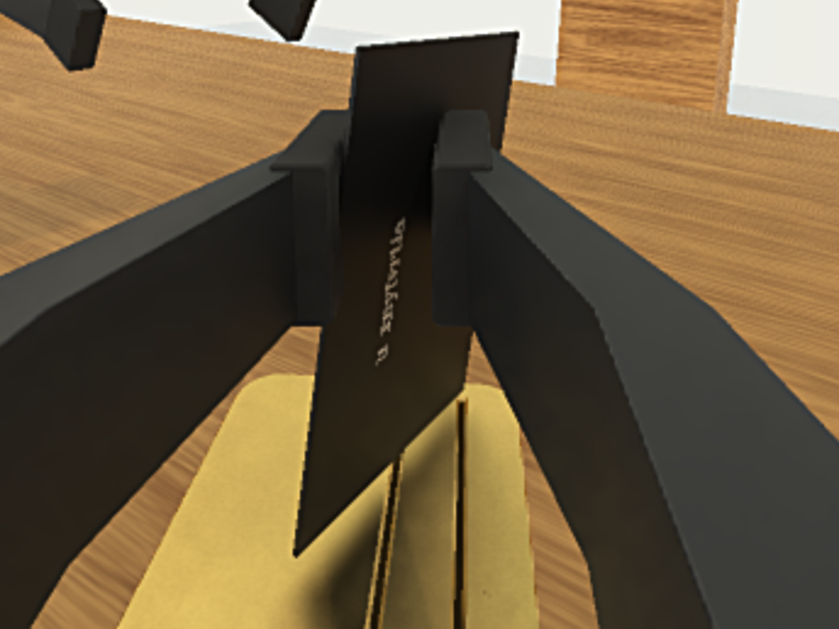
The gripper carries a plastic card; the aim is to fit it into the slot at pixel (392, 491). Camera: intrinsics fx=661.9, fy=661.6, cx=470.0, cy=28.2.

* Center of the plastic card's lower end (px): (393, 459)
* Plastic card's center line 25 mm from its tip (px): (409, 343)
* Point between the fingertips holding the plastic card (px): (403, 172)
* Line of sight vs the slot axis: 48 degrees
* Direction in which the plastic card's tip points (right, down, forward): [-0.14, 0.98, 0.13]
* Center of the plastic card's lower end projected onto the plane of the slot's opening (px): (392, 470)
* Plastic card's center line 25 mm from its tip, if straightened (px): (398, 342)

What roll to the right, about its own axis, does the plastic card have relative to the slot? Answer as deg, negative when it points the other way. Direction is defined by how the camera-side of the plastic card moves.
-30

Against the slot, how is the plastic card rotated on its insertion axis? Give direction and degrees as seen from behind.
Clockwise 30°

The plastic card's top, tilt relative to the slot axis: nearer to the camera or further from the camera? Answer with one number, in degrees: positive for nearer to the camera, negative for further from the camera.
0

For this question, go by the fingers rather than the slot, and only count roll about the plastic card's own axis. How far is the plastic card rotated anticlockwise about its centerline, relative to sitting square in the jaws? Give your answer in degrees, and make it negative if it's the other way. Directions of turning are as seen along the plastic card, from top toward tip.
-30

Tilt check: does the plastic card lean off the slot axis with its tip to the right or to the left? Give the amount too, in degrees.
5 degrees left

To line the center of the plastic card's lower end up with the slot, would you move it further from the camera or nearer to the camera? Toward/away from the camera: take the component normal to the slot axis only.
Nearer

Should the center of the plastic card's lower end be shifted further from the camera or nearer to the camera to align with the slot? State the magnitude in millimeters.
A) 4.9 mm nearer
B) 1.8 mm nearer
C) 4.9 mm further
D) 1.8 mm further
A
